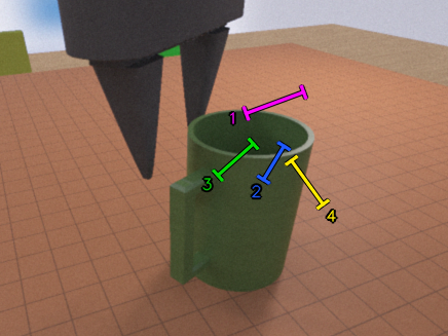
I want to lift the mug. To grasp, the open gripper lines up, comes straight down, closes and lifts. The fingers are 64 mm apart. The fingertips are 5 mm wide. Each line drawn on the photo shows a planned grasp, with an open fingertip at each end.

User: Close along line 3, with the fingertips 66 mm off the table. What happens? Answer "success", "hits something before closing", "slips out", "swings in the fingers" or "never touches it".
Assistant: success
